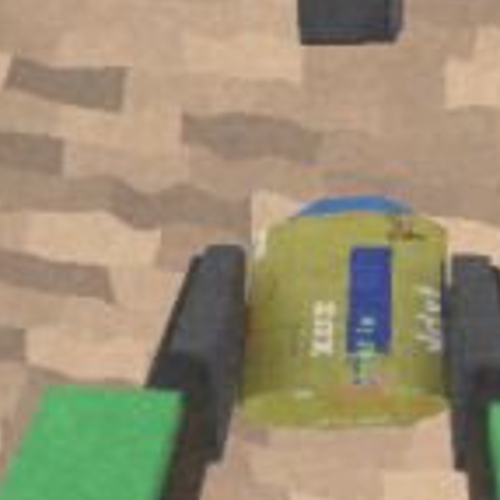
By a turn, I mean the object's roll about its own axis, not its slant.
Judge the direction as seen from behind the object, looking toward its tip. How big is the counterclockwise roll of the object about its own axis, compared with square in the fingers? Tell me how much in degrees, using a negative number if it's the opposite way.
9

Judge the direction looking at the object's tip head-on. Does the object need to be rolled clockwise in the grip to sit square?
no

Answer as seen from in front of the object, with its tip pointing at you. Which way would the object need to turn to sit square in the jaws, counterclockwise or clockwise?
counterclockwise

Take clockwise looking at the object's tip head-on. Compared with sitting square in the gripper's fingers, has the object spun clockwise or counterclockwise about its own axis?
clockwise
